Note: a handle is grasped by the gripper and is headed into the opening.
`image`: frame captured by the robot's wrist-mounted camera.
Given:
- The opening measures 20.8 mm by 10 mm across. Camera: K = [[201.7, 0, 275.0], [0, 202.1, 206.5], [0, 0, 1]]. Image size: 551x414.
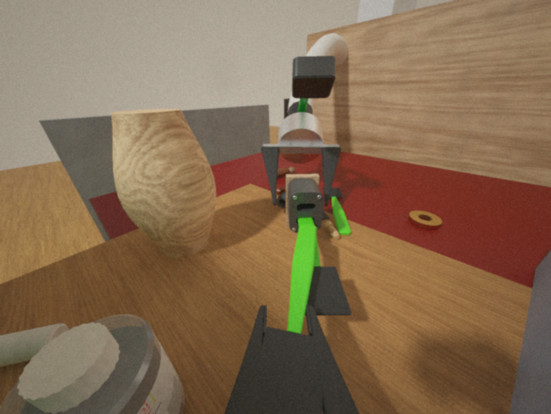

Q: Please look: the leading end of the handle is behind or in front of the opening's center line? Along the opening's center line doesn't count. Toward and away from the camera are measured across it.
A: Behind

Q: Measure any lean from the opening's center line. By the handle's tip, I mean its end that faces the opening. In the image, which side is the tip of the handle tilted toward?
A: Right

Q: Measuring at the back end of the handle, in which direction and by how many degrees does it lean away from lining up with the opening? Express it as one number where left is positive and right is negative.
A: +12°

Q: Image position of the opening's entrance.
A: [306, 207]

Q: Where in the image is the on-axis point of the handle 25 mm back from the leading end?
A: [306, 241]

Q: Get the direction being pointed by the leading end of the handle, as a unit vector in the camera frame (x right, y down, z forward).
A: [0.21, -0.48, 0.85]

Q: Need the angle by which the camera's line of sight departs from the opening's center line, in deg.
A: 31

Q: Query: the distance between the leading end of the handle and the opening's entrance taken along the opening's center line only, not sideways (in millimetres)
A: 23.9

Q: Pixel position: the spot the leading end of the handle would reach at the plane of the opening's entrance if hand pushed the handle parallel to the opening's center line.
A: [305, 212]
